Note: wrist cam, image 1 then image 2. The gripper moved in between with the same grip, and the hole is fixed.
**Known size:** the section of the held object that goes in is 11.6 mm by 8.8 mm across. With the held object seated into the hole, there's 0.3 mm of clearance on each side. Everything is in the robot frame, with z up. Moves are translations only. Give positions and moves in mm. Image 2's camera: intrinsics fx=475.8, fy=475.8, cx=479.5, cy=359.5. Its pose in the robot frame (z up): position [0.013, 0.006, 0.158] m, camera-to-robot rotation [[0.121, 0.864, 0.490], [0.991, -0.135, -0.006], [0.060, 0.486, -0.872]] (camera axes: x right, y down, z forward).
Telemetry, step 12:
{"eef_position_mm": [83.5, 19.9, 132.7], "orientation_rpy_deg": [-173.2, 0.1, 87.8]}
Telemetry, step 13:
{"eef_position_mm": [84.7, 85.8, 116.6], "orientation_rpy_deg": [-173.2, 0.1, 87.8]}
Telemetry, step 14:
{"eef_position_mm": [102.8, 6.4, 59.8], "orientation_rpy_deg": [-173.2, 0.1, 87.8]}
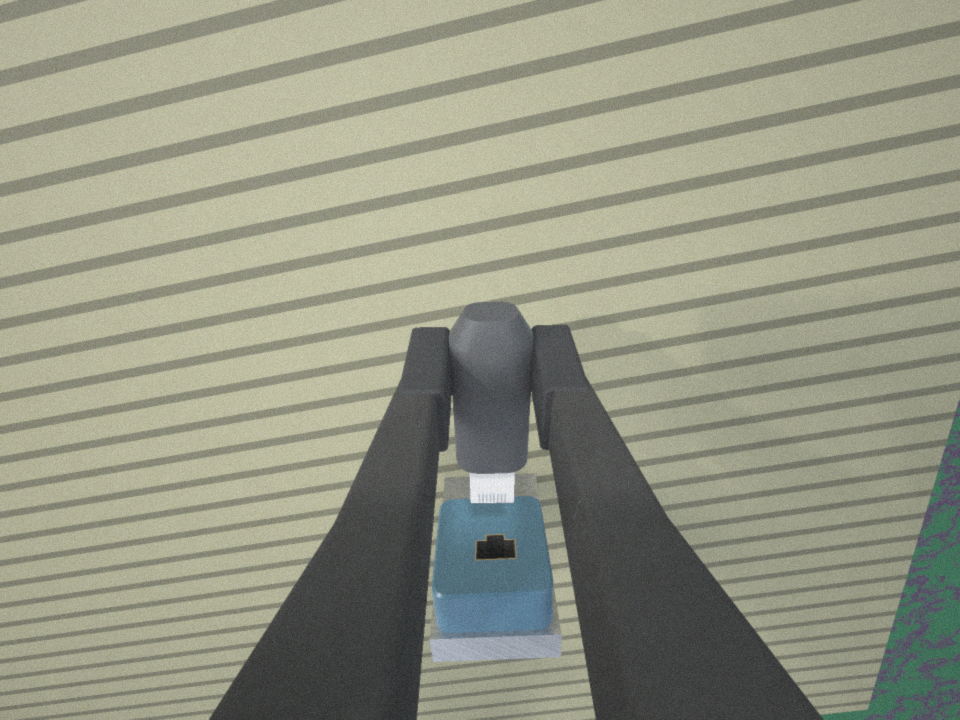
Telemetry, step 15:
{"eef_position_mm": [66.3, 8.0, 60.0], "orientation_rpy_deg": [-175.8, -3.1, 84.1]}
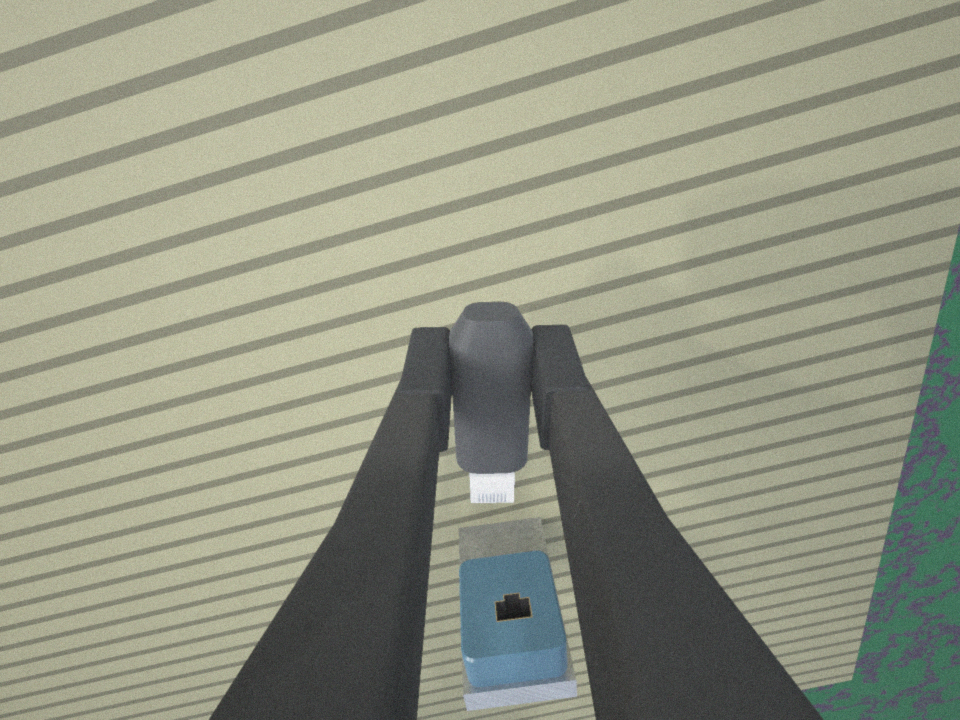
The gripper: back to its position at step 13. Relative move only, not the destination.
[18.4, 77.8, 56.6]
